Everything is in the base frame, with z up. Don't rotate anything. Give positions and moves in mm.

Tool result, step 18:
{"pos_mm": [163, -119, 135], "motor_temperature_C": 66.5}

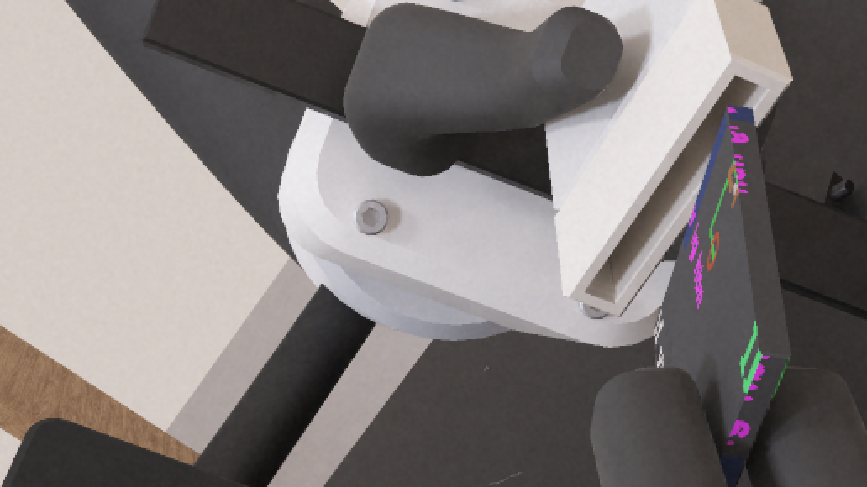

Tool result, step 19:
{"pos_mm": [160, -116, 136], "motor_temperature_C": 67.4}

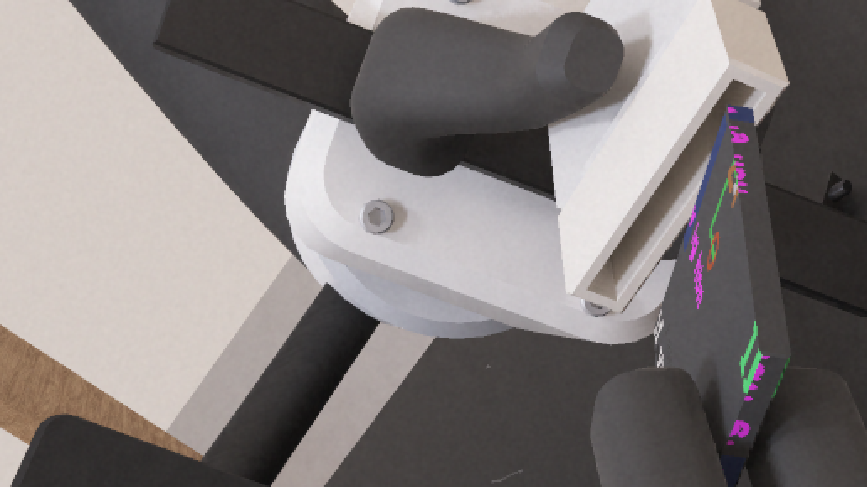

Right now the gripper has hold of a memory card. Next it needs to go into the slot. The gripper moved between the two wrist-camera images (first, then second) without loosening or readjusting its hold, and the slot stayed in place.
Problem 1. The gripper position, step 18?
[163, -119, 135]

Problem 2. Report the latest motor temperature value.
67.4 C
